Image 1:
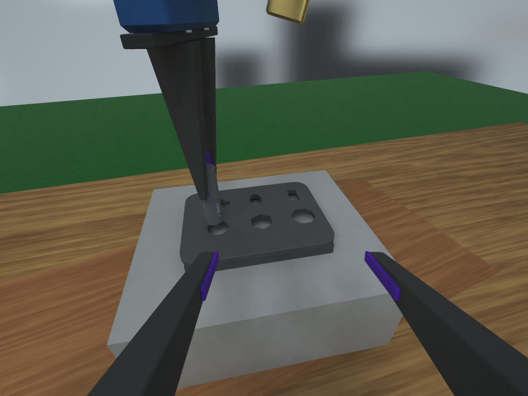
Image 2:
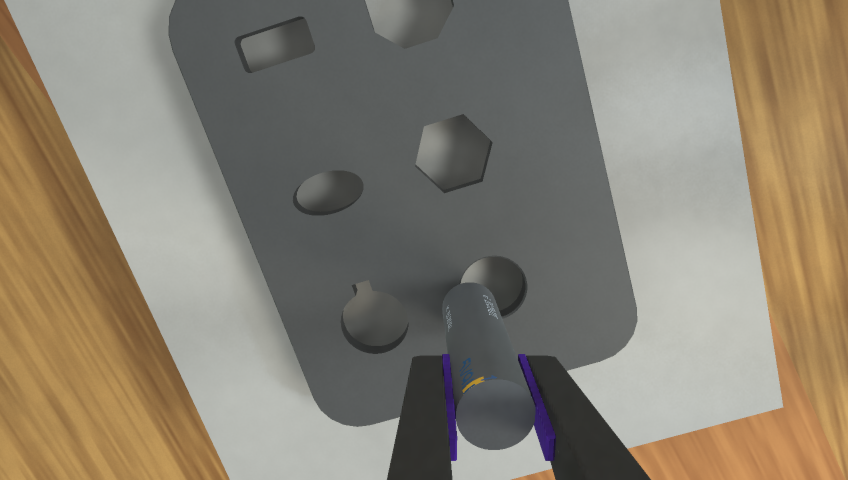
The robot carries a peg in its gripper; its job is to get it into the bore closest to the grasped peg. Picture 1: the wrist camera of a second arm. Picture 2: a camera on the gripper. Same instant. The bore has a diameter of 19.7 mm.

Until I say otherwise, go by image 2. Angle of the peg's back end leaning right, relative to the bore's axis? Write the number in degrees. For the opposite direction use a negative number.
0.5

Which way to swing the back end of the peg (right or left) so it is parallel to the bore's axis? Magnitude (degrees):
Left, 0.5°

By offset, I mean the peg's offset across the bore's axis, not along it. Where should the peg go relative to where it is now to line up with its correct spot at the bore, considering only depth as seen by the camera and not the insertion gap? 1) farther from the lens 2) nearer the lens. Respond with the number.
2
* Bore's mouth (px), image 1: (217, 227)
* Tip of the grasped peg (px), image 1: (214, 219)
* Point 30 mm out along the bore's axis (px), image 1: (213, 201)
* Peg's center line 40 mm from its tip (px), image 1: (208, 185)
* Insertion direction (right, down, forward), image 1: [0.02, 0.82, 0.57]
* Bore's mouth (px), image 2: (493, 288)
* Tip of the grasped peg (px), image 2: (469, 307)
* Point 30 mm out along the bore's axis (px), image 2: (508, 330)
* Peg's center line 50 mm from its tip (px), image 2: (491, 397)
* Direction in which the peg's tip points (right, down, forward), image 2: [-0.02, -0.26, 0.96]
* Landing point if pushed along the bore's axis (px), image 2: (468, 304)
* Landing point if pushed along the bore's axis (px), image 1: (214, 222)

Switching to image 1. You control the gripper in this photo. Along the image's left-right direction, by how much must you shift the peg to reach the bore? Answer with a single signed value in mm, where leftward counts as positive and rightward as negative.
-2.0 mm

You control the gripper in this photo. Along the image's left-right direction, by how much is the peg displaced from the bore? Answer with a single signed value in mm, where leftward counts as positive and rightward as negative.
+2.0 mm
